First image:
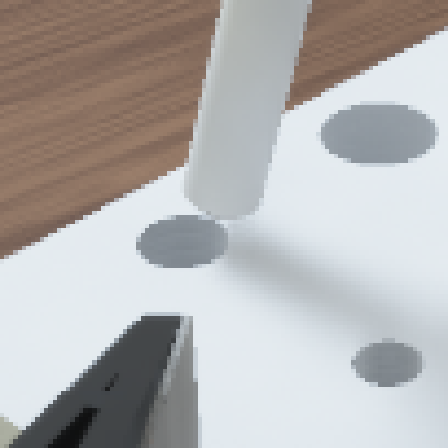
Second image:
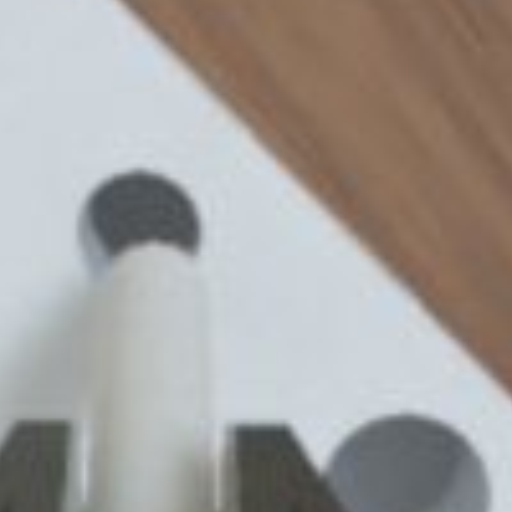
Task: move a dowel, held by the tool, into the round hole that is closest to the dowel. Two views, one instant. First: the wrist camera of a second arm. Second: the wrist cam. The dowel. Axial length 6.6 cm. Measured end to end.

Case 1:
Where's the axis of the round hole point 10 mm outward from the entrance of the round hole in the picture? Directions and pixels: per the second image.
x=135, y=242

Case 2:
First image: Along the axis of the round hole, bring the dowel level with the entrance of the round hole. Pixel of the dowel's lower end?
x=222, y=234

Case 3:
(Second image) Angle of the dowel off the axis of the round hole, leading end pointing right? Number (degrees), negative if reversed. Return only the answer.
-1

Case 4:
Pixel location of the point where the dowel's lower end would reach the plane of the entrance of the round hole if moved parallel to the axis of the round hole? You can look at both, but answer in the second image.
x=154, y=284

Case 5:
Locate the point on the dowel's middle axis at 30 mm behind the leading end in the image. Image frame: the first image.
x=265, y=5

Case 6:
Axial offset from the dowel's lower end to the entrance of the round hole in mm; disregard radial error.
5 mm

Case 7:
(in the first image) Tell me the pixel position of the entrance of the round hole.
x=183, y=241

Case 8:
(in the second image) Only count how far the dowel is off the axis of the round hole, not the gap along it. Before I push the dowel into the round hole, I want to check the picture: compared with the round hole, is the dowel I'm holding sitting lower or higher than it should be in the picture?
lower

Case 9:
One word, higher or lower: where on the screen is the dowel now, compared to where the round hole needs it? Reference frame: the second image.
lower

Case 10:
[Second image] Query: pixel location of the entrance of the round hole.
x=139, y=233

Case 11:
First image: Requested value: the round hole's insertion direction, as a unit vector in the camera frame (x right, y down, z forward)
[0.00, 0.77, 0.64]

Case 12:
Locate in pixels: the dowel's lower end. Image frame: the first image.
x=219, y=203

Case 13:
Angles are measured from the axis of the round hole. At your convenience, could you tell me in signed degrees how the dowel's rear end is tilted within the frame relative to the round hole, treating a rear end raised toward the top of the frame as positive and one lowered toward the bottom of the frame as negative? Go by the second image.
-15°

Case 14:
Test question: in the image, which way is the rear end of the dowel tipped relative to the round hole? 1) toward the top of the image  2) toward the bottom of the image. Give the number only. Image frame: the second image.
2

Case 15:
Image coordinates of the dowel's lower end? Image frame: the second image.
x=153, y=290

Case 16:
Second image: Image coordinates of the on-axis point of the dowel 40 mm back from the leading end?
x=151, y=465

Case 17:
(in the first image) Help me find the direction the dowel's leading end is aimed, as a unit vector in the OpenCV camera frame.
[-0.26, 0.76, 0.59]
